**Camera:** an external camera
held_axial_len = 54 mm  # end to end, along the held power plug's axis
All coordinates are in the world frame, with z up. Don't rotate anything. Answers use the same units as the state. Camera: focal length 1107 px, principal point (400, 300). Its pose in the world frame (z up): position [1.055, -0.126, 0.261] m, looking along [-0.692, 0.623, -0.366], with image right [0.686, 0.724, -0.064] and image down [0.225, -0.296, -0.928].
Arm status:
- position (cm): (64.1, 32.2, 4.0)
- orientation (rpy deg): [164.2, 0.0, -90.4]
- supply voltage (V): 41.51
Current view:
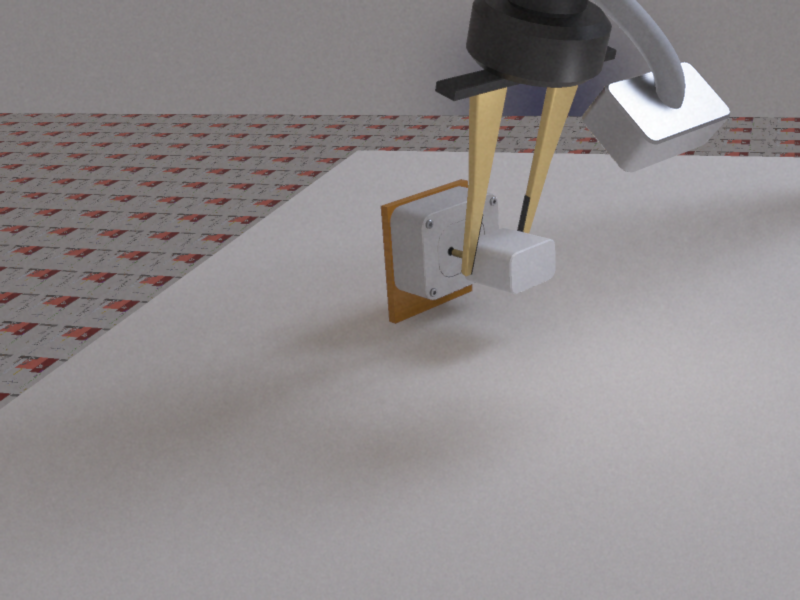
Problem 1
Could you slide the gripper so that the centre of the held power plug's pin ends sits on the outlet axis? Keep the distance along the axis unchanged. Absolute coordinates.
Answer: (64.1, 32.2, 4.0)
